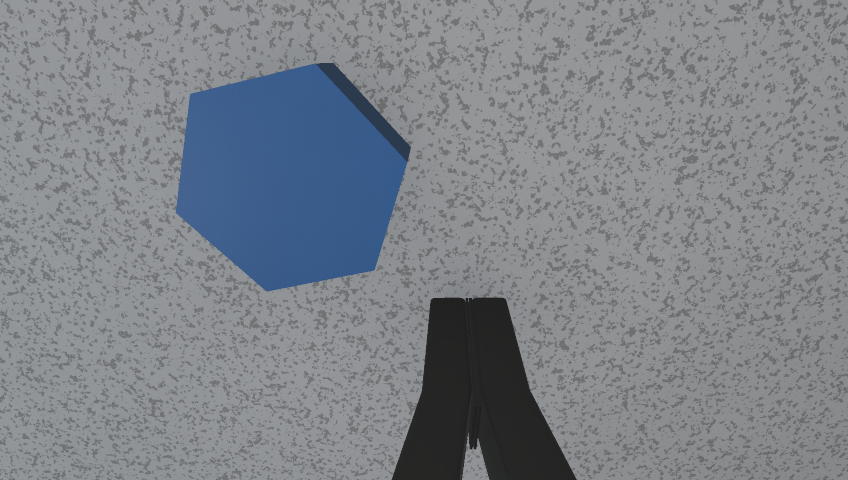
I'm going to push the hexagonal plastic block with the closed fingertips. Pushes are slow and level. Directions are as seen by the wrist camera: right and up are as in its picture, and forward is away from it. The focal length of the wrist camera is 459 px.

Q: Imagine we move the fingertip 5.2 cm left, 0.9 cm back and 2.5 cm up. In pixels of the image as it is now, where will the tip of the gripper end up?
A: [282, 236]

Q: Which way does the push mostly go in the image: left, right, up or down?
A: left

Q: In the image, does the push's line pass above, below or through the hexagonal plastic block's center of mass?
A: Below it

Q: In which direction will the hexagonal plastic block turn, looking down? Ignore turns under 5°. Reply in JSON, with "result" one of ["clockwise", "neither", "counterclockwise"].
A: {"result": "clockwise"}

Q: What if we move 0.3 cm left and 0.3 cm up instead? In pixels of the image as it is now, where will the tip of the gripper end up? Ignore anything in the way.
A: [456, 310]
